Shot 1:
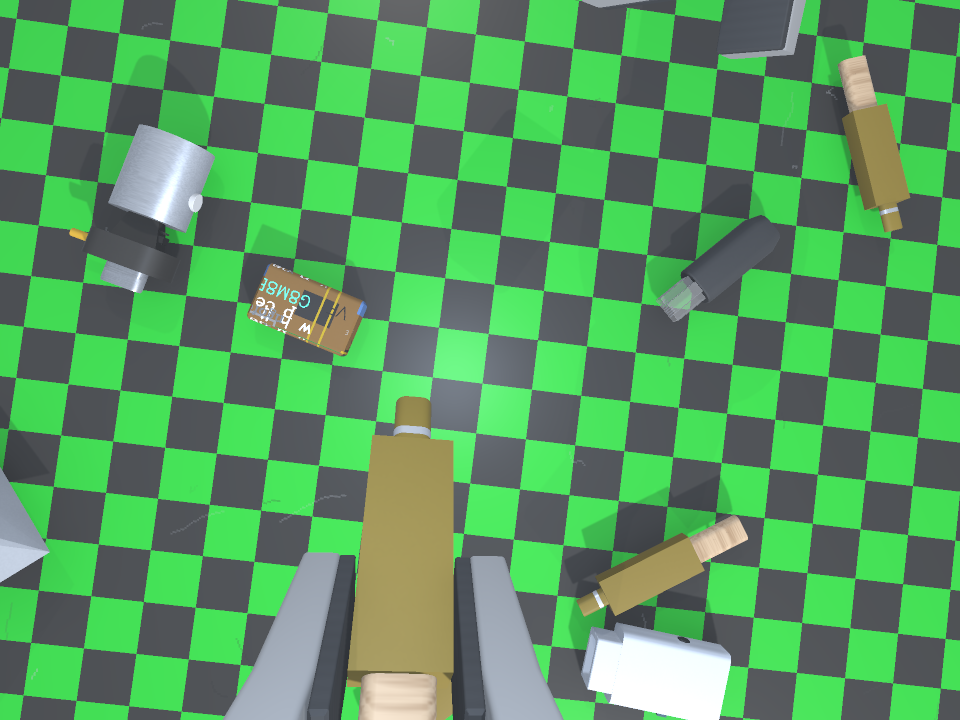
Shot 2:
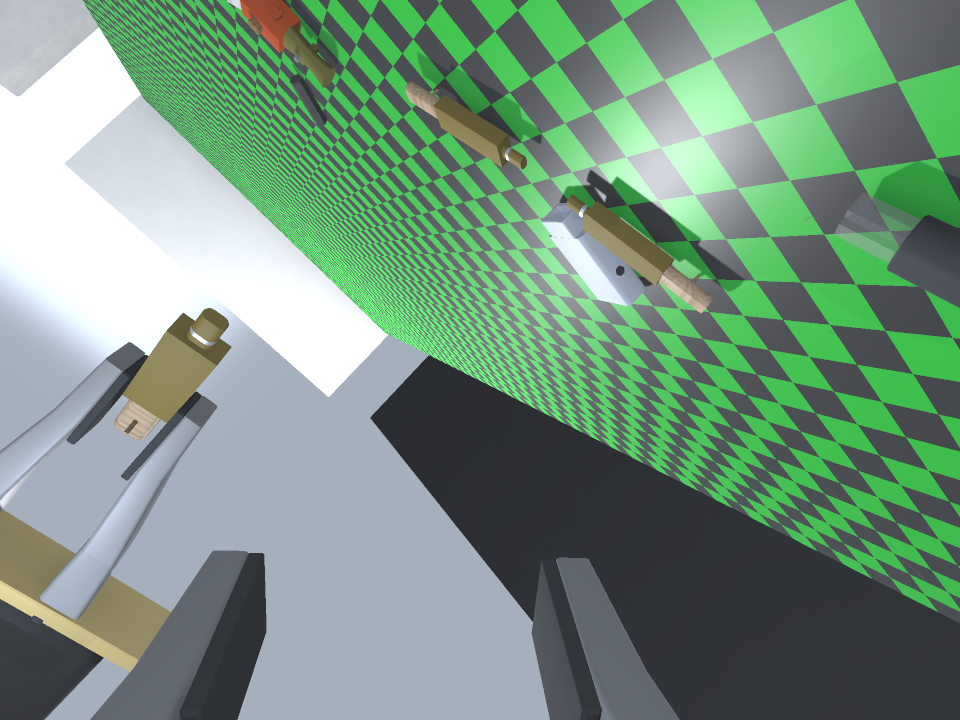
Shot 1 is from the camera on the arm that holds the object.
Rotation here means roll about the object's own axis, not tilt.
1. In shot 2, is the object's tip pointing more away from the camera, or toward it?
toward

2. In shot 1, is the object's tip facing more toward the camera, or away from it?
away
